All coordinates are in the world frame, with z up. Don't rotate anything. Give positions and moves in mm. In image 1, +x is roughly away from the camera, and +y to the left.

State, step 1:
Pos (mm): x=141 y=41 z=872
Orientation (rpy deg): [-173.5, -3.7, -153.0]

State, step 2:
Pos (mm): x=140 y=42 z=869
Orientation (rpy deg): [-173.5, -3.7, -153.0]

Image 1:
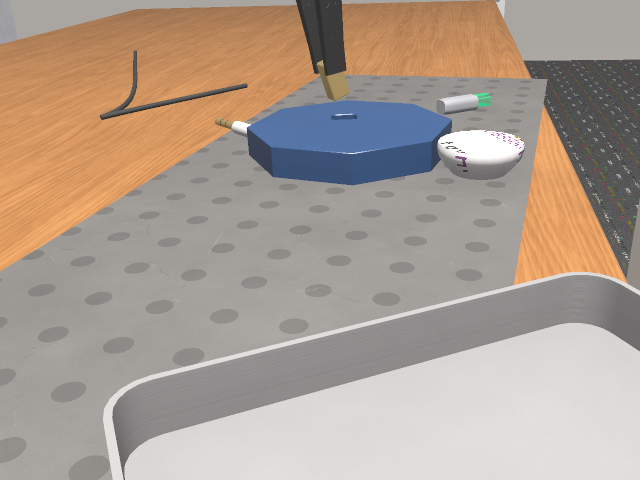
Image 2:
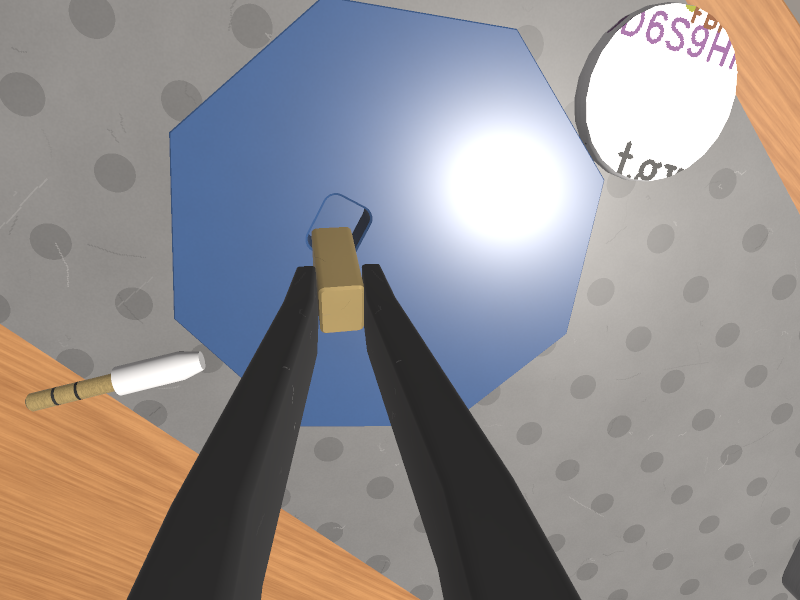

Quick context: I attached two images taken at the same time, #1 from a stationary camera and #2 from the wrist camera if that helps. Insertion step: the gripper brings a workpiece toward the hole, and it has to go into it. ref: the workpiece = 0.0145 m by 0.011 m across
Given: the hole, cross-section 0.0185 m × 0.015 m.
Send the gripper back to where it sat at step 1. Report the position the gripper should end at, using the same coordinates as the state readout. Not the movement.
x=141 y=41 z=872
